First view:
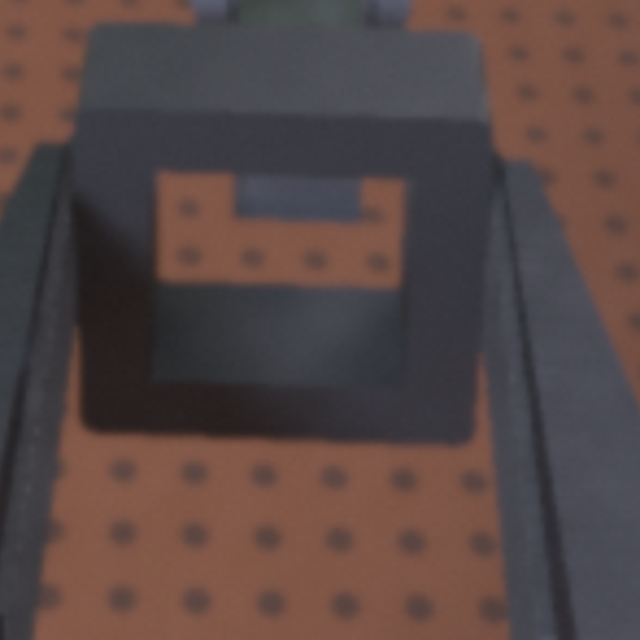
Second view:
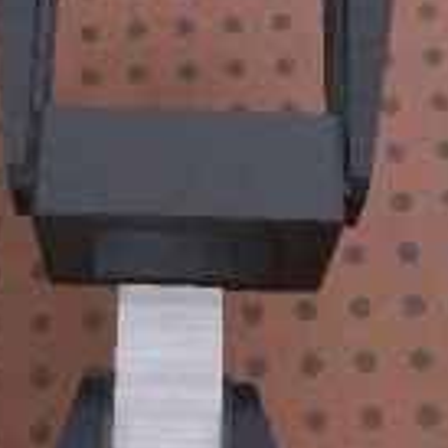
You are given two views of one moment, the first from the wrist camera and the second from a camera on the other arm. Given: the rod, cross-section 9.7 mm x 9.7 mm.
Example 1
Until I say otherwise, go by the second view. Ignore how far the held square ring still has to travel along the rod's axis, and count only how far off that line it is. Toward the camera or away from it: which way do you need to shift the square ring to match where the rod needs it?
Away

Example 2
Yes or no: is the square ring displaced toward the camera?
Yes

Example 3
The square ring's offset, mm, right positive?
1.3 mm

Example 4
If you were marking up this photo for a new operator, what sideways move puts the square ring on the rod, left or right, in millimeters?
Left, 1.3 mm

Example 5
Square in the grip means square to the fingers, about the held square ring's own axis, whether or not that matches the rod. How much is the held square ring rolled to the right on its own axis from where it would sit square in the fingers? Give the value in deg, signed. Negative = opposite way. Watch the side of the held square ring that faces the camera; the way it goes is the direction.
0.0

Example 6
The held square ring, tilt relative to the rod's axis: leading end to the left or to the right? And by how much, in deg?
Right, 0.2°
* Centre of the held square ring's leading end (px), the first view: [281, 185]
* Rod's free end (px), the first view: [298, 169]
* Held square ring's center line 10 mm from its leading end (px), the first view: [279, 281]
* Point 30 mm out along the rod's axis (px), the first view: [296, 483]
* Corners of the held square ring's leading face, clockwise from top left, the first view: [86, 17], [483, 29], [465, 344], [91, 331]
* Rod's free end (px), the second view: [170, 297]
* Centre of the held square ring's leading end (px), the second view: [184, 257]
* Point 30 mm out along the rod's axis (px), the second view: [177, 6]
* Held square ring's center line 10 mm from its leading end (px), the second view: [186, 156]
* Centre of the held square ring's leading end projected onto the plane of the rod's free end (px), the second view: [184, 294]
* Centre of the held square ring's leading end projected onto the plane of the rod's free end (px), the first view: [281, 153]
